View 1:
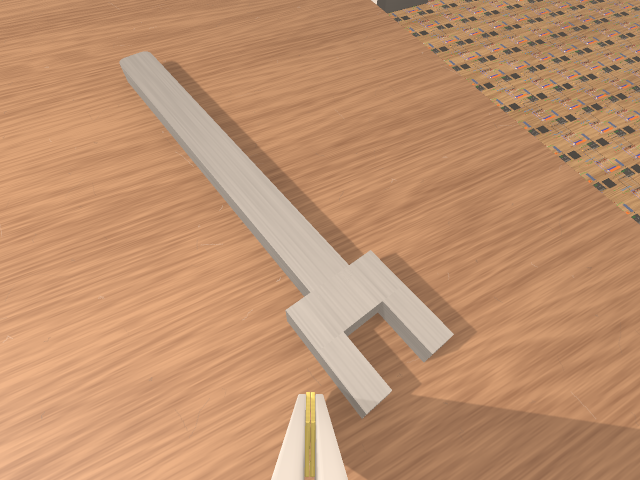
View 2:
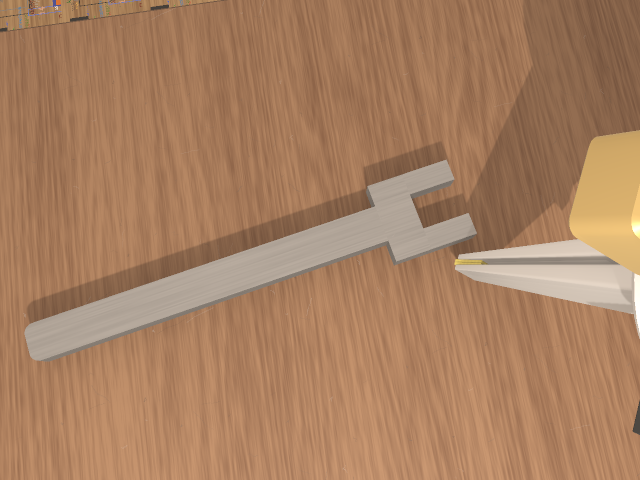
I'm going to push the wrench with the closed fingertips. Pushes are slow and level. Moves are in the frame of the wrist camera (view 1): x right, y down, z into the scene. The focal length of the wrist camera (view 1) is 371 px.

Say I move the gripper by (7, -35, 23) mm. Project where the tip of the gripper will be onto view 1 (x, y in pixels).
(329, 297)

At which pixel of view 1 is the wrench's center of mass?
(248, 191)

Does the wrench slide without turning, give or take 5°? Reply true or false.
false
